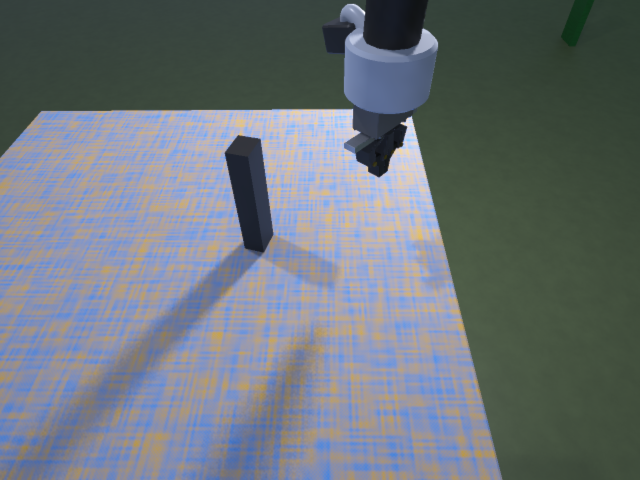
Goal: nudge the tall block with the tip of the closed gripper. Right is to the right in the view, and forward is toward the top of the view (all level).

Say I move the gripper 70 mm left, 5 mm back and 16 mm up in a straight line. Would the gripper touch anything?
No
